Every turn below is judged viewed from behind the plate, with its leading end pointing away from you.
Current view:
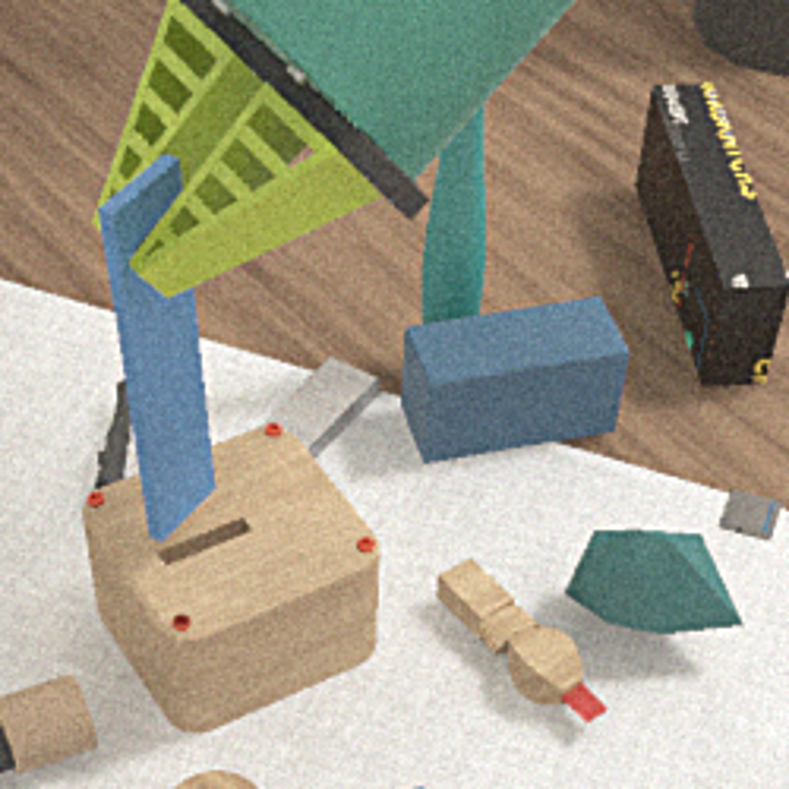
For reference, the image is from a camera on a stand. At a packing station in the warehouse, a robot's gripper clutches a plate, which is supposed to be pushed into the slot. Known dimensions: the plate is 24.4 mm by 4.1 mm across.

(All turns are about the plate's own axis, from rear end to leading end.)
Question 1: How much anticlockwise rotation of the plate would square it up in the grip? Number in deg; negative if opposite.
-28

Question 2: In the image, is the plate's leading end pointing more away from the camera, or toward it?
away

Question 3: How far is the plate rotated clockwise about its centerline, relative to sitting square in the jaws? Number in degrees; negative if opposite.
-28
